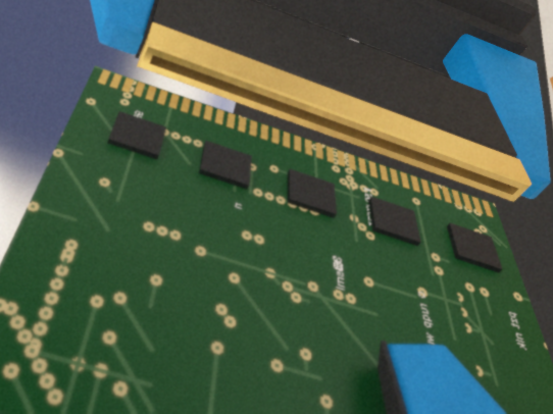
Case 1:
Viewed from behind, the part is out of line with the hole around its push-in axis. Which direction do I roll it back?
Clockwise
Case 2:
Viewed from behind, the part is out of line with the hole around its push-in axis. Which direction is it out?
Counterclockwise
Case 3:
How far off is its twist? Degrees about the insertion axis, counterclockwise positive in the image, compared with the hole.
+3
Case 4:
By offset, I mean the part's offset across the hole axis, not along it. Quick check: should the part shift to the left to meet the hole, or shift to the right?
It should shift to the right.
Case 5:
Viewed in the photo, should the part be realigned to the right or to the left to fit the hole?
Right
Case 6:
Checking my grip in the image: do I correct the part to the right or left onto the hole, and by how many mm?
Right, 8 mm
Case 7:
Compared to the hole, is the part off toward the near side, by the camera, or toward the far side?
Toward the near side, 4 mm.
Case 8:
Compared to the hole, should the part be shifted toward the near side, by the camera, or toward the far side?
Toward the far side, 4 mm.
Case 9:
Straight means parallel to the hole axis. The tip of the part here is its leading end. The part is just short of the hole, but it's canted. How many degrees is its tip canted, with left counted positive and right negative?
-2°
